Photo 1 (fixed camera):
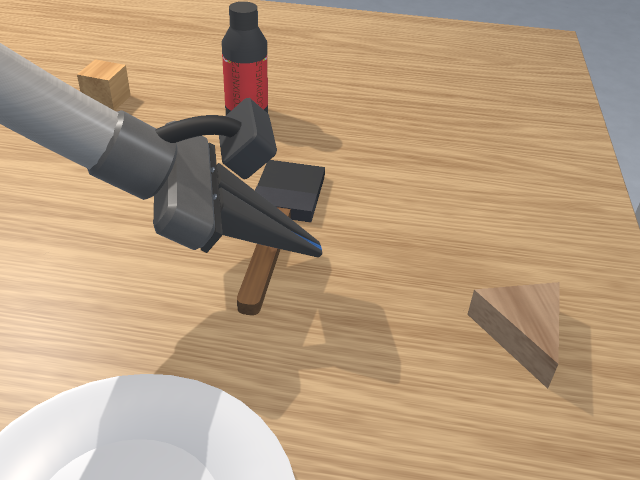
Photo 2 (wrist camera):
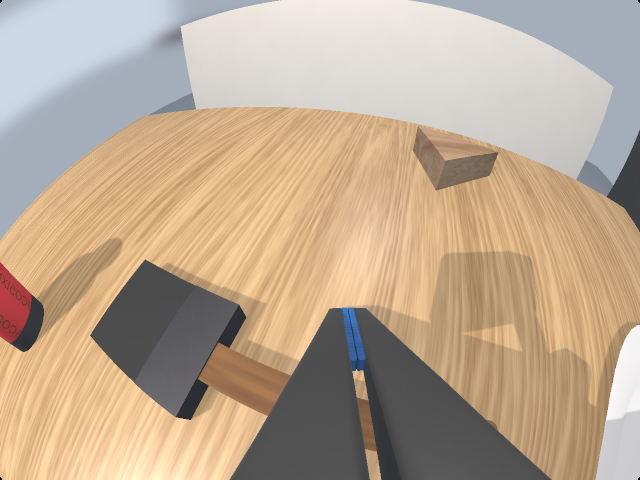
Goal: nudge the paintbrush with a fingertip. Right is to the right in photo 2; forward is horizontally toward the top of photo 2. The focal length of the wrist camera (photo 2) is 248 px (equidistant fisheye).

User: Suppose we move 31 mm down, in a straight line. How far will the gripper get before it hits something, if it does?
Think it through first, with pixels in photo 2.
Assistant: Path of the gripper's tip: (347, 312) to (342, 337)
Height above the table: 9 mm to -22 mm
After 7 mm, a finger hits the table at (345, 324).
Answer: About 7 mm

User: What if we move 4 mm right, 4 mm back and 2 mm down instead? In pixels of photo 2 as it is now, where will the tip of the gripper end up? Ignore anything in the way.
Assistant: (355, 321)

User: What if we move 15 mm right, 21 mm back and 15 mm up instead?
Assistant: (396, 345)

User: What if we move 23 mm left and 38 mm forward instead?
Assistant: (298, 246)
